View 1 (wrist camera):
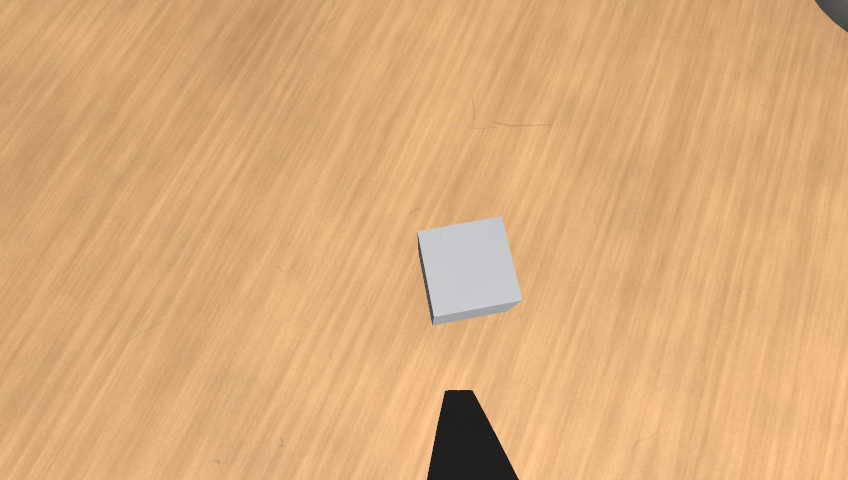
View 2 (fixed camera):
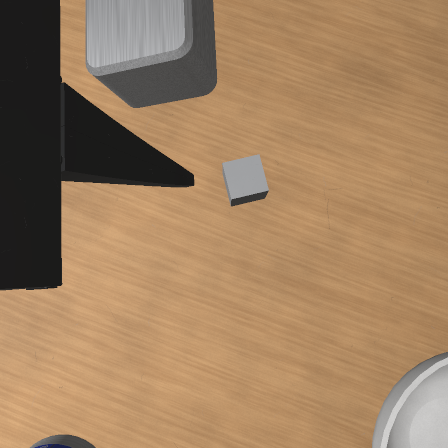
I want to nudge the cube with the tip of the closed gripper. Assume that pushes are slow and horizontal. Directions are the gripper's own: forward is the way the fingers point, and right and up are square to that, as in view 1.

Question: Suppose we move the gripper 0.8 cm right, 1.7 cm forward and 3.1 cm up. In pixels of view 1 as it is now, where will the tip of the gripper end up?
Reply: (481, 280)

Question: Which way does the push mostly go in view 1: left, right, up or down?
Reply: up

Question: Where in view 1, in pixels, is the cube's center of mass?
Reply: (465, 273)

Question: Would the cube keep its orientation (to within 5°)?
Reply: No.
